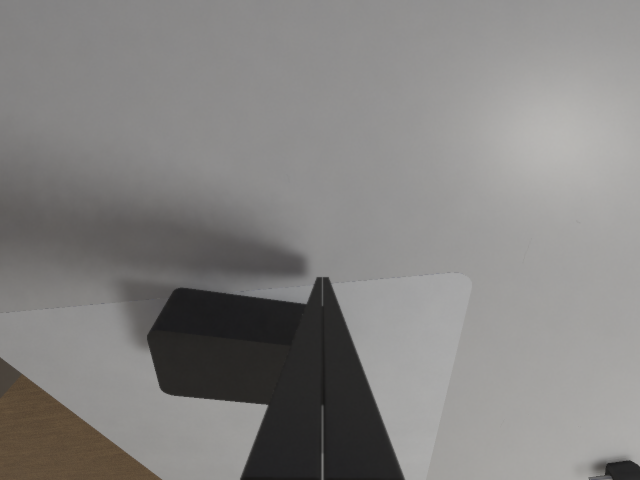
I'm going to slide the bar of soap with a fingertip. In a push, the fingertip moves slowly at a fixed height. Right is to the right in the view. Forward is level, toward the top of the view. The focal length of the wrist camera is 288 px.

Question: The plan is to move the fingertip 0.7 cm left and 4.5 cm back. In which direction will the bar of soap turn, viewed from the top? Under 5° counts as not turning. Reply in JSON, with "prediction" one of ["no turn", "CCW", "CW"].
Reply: {"prediction": "CW"}

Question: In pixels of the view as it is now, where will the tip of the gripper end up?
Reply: (309, 345)
